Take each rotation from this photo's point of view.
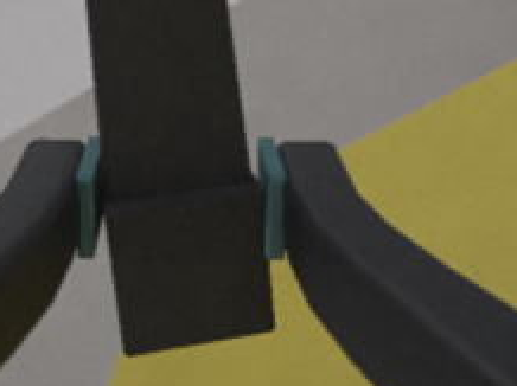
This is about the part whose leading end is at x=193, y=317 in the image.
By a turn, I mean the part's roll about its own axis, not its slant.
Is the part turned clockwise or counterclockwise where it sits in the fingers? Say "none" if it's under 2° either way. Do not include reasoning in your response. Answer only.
Counterclockwise

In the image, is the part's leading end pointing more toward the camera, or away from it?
Away
